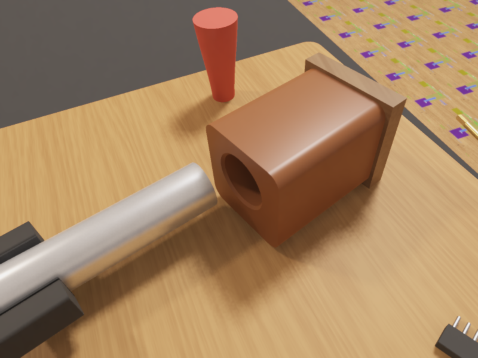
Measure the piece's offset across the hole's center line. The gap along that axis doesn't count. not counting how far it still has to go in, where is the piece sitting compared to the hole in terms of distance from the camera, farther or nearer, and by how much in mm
farther, 23 mm
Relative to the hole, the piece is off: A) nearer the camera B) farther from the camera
B
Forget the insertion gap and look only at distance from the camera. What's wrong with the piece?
Too far from the camera.
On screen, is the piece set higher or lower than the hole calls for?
higher
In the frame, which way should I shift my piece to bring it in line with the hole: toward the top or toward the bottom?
bottom
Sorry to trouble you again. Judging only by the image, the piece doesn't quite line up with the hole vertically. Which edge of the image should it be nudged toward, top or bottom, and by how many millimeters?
Bottom, 11 mm
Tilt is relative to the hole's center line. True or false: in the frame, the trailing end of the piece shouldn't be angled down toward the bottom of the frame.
False
